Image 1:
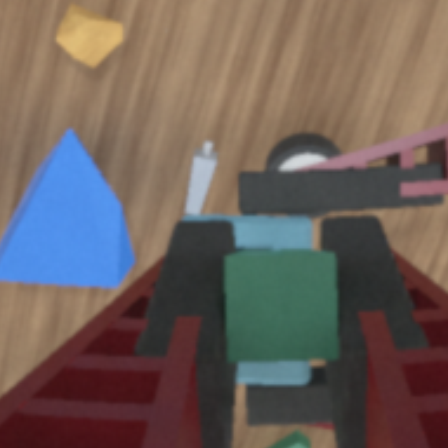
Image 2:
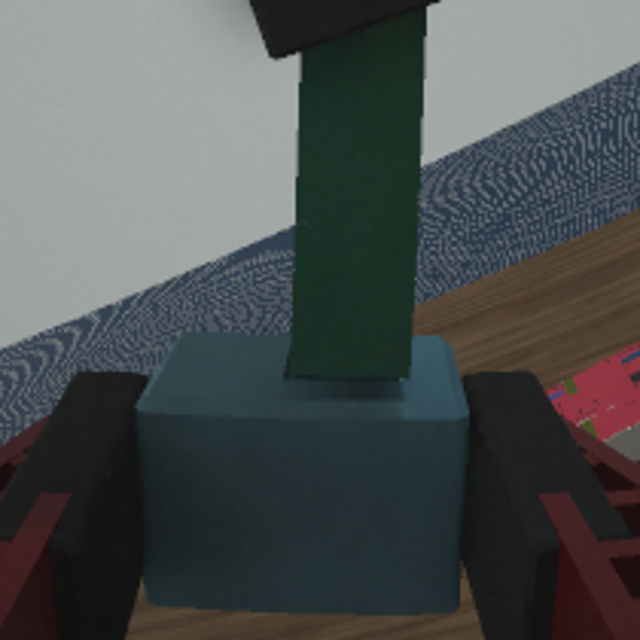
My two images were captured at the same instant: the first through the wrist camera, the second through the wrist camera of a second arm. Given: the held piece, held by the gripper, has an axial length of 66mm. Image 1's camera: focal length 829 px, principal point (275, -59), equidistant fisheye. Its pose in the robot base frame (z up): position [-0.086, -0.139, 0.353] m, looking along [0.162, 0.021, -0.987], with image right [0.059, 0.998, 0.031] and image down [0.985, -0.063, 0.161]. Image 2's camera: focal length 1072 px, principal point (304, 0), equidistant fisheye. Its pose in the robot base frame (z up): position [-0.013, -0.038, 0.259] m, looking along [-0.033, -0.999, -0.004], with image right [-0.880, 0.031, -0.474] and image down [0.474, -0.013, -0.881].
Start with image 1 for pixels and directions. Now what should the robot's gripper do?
Turn the held piece 2.8° clockwise, as seen from its rear end. Shift the held piece 7.0 mm left. Then guide it straight in.
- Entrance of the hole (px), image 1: (237, 278)
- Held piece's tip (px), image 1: (275, 279)
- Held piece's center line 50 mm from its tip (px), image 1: (279, 298)
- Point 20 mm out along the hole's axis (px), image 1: (231, 287)
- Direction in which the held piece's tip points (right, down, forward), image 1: [-0.01, 0.36, 0.93]
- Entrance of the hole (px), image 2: (347, 360)
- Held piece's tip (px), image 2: (348, 357)
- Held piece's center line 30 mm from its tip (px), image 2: (360, 55)
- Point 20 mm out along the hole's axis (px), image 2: (348, 176)
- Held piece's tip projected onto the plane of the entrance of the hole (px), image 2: (347, 382)
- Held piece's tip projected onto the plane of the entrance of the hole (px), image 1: (275, 278)
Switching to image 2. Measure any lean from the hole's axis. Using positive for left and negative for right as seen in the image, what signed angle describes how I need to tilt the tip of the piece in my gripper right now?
-1.8°
